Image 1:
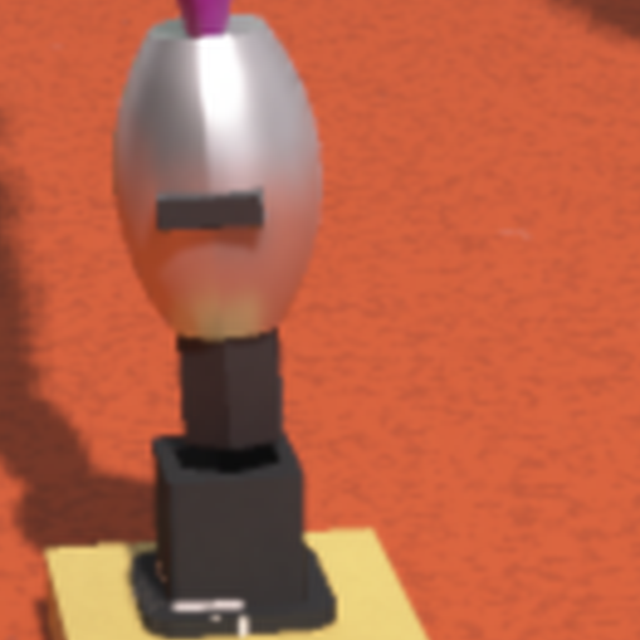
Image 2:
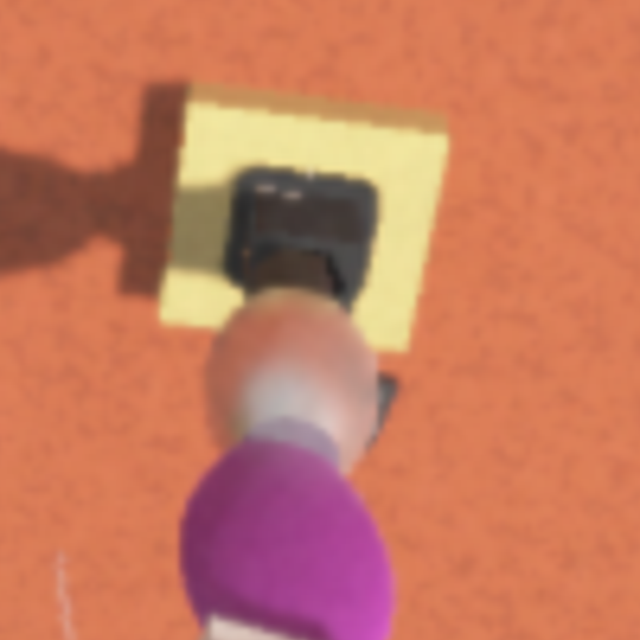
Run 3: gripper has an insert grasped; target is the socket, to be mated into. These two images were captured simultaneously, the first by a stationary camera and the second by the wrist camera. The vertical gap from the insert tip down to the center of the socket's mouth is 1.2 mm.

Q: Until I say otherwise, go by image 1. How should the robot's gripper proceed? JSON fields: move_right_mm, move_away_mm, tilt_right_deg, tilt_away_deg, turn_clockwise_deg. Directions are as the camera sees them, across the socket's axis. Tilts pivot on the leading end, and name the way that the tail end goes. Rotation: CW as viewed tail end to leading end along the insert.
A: {"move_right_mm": -0.6, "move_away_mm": -1.3, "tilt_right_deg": 2, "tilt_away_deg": -1, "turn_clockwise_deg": -11}
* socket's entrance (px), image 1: (227, 455)
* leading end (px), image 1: (234, 434)
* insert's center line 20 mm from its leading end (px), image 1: (215, 159)
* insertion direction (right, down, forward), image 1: [0.05, 0.96, 0.26]
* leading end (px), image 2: (292, 280)
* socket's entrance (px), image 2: (303, 282)
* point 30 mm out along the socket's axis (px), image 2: (311, 452)
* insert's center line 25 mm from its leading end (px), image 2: (289, 427)
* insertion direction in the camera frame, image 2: [0.02, -0.52, 0.86]
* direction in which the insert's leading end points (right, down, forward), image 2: [0.05, -0.54, 0.84]
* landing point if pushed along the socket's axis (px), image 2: (292, 274)
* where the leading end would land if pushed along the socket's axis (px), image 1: (235, 449)
